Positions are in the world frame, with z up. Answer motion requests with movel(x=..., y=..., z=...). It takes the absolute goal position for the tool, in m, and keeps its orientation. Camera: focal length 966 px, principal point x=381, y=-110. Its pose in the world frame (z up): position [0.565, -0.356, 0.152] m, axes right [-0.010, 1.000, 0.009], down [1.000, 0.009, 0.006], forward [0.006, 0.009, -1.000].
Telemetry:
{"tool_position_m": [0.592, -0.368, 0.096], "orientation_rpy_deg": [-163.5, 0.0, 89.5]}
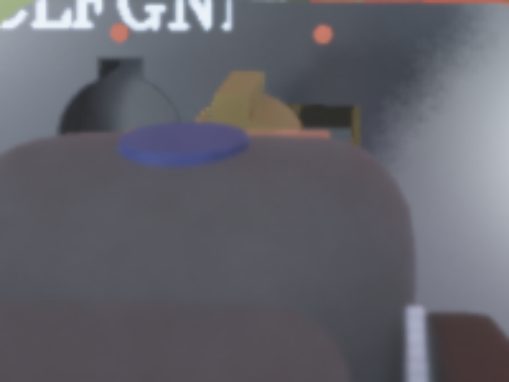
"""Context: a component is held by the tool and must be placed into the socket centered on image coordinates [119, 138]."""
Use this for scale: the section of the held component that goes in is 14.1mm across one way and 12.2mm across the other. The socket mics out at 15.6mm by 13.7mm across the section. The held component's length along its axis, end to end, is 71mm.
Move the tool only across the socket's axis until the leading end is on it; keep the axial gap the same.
movel(x=0.594, y=-0.384, z=0.096)
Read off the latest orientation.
[-163.5, 0.0, 89.5]
